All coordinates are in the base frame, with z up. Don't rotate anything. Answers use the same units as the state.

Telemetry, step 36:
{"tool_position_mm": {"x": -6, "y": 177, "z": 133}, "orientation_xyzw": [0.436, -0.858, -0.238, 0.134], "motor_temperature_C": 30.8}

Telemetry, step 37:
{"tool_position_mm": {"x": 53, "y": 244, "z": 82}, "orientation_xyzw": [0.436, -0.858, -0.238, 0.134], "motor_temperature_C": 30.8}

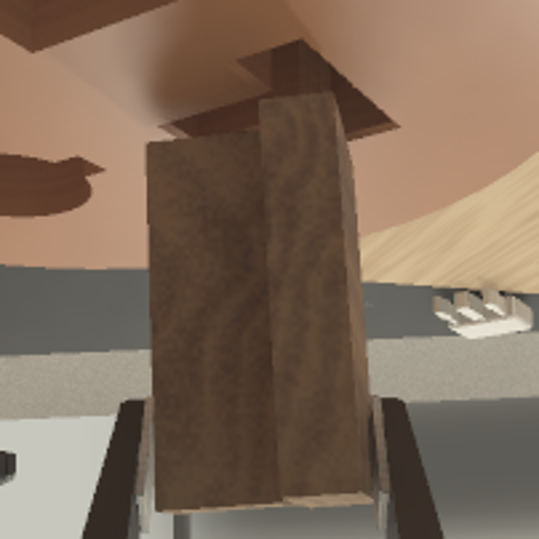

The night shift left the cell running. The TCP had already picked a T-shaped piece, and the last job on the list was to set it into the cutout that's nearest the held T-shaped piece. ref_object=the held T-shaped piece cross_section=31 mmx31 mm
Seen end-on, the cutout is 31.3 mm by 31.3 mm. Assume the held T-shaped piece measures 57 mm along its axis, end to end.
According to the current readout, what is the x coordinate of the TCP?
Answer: 53

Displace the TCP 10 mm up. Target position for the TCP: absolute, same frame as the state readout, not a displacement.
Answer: {"x": 53, "y": 244, "z": 92}

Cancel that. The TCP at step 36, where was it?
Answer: {"x": -6, "y": 177, "z": 133}

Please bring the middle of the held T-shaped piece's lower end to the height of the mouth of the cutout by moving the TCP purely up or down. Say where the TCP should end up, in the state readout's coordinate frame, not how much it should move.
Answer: {"x": 53, "y": 244, "z": 78}
